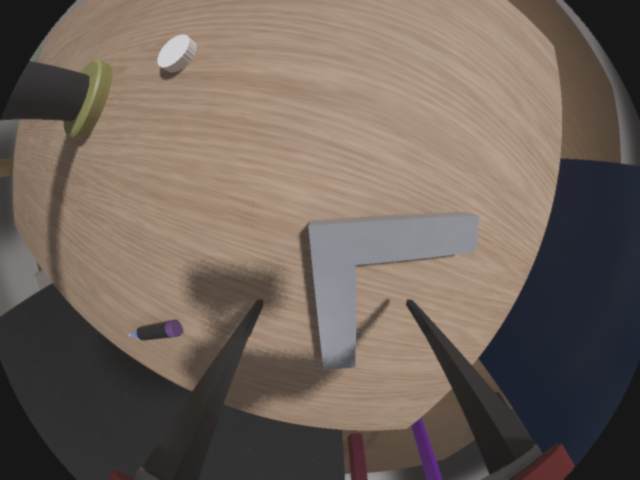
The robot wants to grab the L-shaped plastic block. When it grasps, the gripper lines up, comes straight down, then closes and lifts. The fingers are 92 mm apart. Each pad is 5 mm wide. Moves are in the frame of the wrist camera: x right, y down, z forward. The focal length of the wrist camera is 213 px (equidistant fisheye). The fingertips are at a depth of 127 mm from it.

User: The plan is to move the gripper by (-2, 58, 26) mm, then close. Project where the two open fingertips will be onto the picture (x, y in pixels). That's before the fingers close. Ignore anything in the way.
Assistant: (274, 358) and (385, 358)

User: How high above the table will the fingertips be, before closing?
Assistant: 10 mm

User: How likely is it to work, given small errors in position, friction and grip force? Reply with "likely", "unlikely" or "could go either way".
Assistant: likely
